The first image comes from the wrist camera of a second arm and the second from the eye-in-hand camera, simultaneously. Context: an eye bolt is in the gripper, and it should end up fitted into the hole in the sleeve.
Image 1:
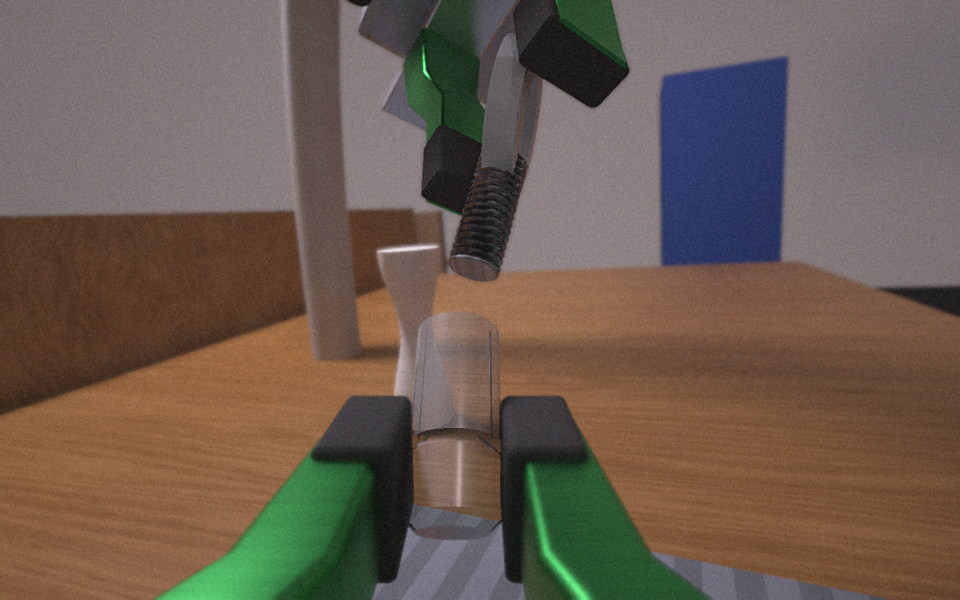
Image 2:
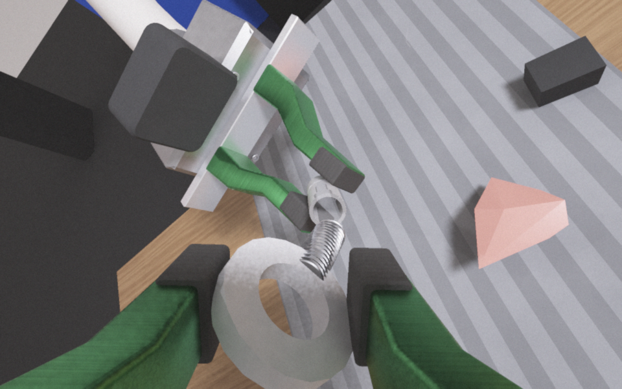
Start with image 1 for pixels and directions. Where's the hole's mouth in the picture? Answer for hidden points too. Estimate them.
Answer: (458, 334)

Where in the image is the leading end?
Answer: (472, 270)

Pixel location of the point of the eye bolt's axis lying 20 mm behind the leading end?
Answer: (498, 179)

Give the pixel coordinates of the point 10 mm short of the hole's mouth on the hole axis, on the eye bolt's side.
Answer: (460, 285)

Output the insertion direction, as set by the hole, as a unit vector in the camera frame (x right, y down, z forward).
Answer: [0.00, 0.81, -0.59]

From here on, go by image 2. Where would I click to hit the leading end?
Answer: (330, 233)

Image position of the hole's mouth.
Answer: (327, 211)

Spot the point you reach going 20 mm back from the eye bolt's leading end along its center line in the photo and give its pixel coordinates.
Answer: (309, 268)

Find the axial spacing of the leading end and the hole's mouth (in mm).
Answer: 14

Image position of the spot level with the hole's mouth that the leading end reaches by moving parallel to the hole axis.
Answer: (326, 217)

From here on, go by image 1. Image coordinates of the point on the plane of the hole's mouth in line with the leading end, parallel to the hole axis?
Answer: (472, 336)

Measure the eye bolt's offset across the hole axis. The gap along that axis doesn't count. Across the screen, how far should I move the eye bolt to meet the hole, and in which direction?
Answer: 2 mm to the left

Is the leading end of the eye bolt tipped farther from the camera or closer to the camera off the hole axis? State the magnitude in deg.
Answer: 16 degrees farther

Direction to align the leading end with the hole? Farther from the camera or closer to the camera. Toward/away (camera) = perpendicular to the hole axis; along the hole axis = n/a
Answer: closer

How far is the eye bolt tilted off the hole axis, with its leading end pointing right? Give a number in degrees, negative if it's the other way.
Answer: -14

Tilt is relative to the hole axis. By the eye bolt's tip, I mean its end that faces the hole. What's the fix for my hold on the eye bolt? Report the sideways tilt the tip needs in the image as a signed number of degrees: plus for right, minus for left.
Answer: 14°
